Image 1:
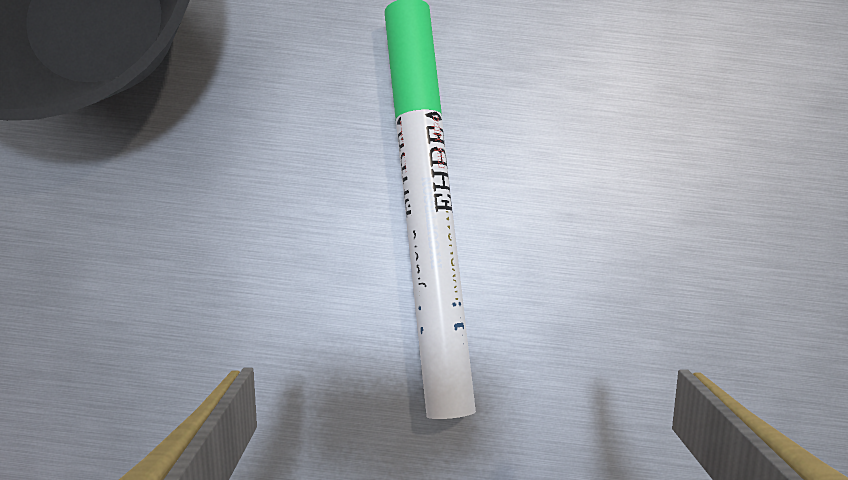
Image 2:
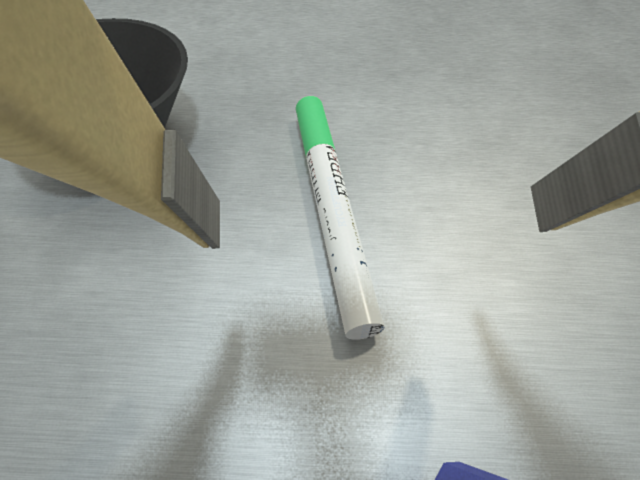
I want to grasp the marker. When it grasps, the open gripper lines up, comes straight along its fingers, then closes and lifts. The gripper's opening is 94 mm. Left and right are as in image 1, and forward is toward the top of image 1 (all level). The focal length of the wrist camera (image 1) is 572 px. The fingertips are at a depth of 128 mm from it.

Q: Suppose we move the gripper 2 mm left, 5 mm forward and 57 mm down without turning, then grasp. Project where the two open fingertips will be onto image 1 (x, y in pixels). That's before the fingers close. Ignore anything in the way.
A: (300, 358) and (590, 359)

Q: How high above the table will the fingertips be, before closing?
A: 10 mm

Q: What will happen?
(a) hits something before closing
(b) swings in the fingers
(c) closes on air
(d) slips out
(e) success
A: e

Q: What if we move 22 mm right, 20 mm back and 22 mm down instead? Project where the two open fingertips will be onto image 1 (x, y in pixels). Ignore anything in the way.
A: (363, 464) and (726, 465)
